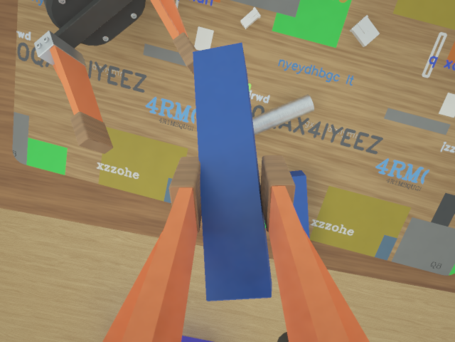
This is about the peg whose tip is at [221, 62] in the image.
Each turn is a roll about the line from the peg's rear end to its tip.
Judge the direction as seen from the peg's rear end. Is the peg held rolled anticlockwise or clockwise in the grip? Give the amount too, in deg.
anticlockwise, 9 deg

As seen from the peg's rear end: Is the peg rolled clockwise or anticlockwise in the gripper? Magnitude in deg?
anticlockwise, 9 deg
